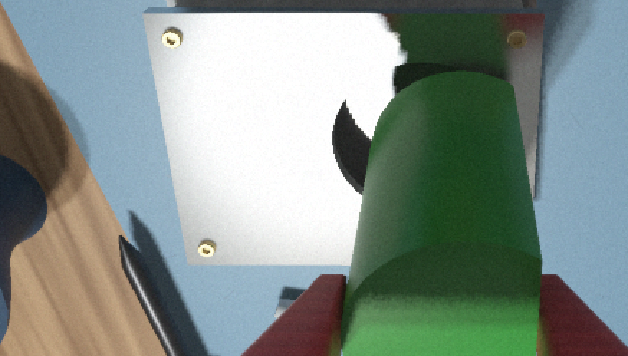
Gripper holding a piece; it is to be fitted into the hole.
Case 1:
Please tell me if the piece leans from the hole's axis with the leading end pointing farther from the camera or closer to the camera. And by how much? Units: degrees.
0°
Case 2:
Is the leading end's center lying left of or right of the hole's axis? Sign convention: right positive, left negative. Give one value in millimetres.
8.1
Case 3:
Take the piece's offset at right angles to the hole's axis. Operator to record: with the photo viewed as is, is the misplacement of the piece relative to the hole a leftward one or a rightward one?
Rightward
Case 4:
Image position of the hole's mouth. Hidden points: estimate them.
(423,143)
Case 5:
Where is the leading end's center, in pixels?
(460,149)
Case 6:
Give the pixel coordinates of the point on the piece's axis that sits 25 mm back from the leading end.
(462,225)
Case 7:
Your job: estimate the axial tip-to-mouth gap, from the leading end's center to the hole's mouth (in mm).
2.4
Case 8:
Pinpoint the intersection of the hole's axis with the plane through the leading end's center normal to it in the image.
(423,149)
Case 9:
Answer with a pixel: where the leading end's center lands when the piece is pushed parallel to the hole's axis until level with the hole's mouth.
(460,142)
